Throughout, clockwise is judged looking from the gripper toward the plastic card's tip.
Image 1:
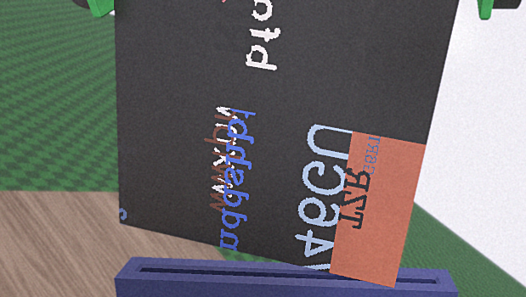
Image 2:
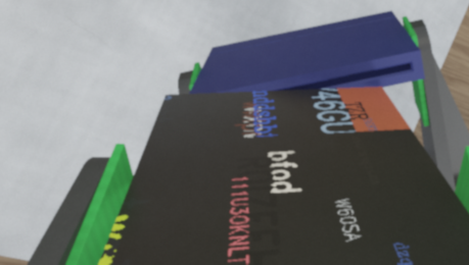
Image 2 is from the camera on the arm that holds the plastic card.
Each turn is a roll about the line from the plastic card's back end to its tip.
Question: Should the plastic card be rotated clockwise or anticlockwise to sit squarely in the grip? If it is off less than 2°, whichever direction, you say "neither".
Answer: neither

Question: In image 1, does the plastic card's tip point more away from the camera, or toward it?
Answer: Away
